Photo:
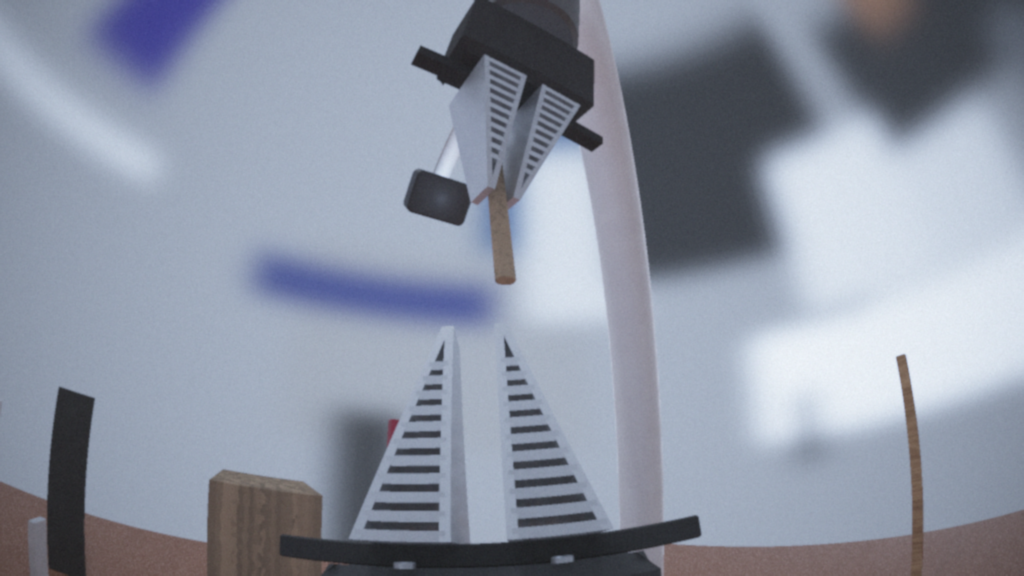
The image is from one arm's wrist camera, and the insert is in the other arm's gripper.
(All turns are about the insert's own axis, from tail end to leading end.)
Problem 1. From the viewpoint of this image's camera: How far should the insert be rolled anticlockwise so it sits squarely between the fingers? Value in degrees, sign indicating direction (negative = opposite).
-17.2
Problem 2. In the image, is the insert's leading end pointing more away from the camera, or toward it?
toward
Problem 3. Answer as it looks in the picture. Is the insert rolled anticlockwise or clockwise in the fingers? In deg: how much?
anticlockwise, 17.2°
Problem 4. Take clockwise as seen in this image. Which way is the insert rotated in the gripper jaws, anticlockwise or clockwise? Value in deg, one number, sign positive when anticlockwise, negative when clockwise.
+17.2
